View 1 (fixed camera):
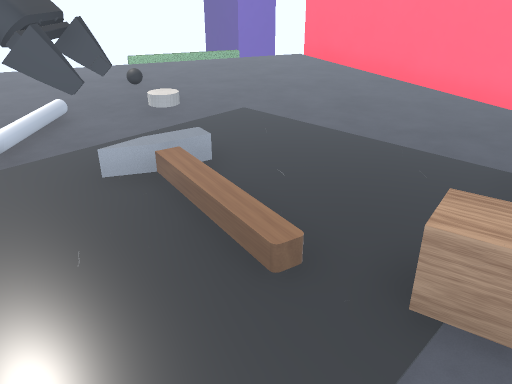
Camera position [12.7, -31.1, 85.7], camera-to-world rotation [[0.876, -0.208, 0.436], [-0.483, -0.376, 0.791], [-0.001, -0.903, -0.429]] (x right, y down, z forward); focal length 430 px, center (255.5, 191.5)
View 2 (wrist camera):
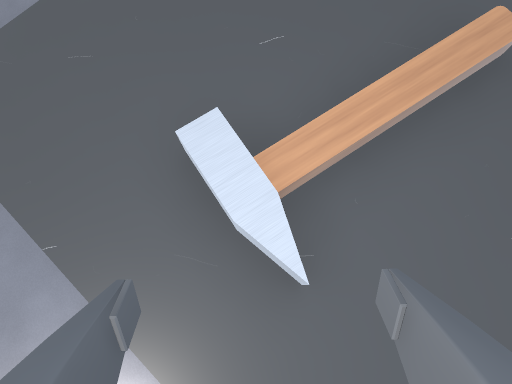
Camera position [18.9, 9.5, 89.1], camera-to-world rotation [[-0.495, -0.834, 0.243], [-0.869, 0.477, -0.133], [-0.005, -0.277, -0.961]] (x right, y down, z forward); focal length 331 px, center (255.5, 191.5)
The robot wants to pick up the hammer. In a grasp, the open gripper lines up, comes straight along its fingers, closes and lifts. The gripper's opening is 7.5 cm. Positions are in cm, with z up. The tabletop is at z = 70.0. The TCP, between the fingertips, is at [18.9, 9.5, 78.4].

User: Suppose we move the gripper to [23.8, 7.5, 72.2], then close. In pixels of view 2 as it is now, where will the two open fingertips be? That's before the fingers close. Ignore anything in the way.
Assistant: [174, 188] and [314, 183]

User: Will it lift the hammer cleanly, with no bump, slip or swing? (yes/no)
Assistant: no
